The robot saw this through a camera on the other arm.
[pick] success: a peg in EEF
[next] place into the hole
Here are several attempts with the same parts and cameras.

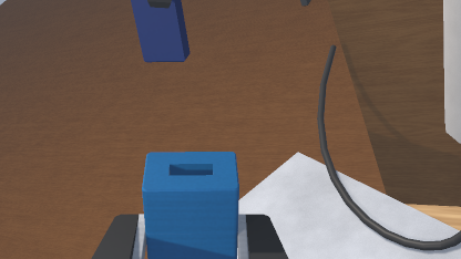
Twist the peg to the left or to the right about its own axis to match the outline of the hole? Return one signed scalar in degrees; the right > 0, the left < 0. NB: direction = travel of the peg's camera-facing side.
17
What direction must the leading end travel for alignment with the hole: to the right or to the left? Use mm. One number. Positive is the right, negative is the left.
5
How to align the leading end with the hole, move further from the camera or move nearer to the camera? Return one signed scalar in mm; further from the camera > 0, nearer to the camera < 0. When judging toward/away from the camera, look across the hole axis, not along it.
0
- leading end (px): (167, 59)
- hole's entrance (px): (191, 169)

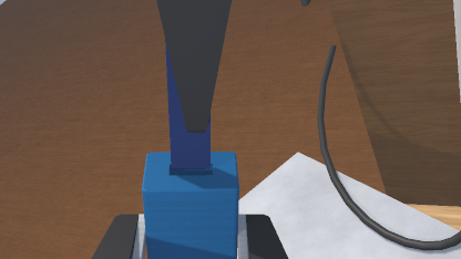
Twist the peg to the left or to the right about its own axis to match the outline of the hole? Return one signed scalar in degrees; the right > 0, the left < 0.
0
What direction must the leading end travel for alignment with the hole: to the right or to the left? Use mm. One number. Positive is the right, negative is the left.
0
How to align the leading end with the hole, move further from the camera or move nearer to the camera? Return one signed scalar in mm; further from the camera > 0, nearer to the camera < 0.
0
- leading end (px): (190, 165)
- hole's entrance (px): (191, 169)

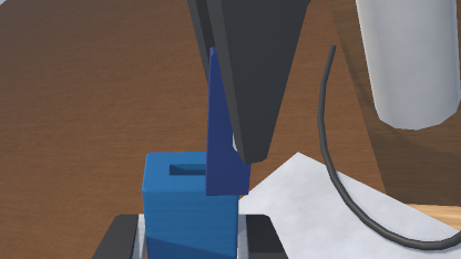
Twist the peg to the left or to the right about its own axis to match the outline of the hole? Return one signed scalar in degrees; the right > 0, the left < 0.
-3
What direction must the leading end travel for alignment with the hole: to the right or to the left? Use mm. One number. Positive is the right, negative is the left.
-8
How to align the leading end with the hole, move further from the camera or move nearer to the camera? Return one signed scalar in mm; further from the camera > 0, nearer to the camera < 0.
13
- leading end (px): (226, 191)
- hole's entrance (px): (191, 169)

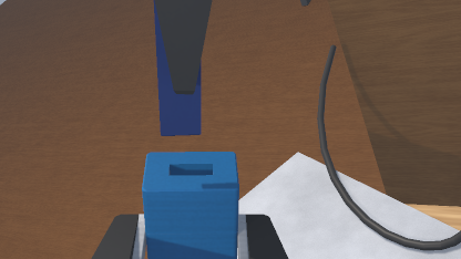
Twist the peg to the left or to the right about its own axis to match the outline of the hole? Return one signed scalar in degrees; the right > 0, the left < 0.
-3
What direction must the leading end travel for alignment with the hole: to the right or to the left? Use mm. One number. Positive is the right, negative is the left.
2
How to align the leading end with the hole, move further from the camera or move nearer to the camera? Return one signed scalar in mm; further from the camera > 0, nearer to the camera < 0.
0
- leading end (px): (180, 132)
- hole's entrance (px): (191, 169)

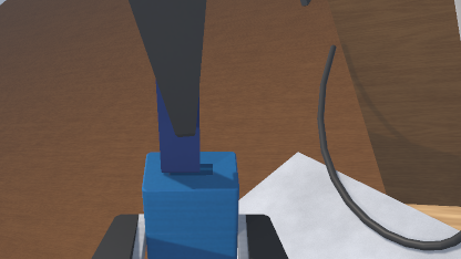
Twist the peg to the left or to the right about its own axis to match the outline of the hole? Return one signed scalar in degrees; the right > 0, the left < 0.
0
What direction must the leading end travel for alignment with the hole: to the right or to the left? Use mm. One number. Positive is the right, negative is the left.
2
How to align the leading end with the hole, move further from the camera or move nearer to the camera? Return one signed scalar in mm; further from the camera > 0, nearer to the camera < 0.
0
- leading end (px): (180, 169)
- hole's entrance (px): (191, 169)
